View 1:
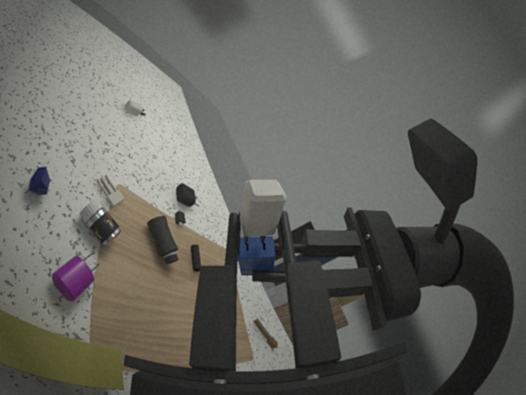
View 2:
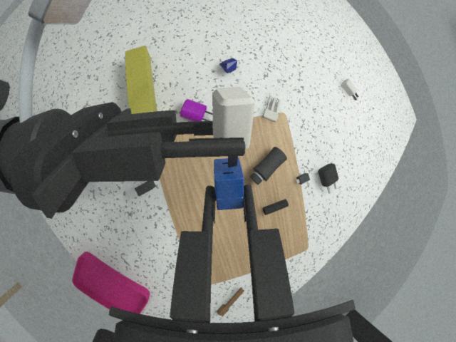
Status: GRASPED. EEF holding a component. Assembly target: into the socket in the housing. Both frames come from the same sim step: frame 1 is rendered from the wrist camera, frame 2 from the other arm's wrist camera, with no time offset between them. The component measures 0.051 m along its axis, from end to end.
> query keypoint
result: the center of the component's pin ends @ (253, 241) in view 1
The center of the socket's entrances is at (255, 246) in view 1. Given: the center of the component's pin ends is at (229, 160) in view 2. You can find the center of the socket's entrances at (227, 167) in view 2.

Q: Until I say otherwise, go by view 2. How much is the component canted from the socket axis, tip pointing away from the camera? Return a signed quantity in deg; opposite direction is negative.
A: 11
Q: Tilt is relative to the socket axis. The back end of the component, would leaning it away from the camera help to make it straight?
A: Yes
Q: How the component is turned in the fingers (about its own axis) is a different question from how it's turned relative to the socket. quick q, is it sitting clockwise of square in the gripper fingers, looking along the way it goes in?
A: no
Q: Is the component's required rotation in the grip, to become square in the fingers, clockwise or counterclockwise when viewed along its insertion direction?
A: Clockwise
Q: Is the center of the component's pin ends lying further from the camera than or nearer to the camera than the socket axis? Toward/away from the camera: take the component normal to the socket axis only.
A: further
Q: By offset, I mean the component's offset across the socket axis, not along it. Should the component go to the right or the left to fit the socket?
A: It should go to the left.
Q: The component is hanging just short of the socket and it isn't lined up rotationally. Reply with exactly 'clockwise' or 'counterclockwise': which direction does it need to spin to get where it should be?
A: clockwise
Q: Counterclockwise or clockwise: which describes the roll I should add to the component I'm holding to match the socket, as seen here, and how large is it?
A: Clockwise, 12°.
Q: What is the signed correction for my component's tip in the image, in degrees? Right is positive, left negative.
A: 3°
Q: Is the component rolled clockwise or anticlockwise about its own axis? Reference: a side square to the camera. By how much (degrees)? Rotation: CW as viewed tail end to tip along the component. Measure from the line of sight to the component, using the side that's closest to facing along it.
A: 19° anticlockwise
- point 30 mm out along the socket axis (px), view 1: (254, 220)
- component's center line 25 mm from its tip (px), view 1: (259, 217)
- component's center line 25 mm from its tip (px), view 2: (231, 130)
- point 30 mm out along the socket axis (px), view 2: (226, 128)
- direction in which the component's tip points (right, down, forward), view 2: [-0.03, 0.70, 0.71]
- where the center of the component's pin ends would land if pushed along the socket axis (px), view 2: (229, 166)
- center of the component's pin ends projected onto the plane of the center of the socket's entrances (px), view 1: (253, 245)
